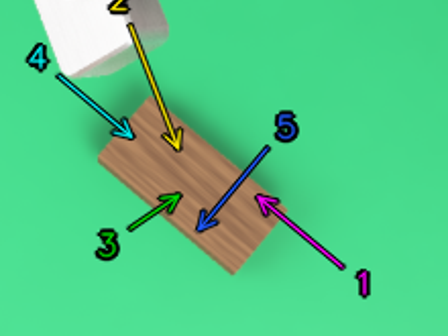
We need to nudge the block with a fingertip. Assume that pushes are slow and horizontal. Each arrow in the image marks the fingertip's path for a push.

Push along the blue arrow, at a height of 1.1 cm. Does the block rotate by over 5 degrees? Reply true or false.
true
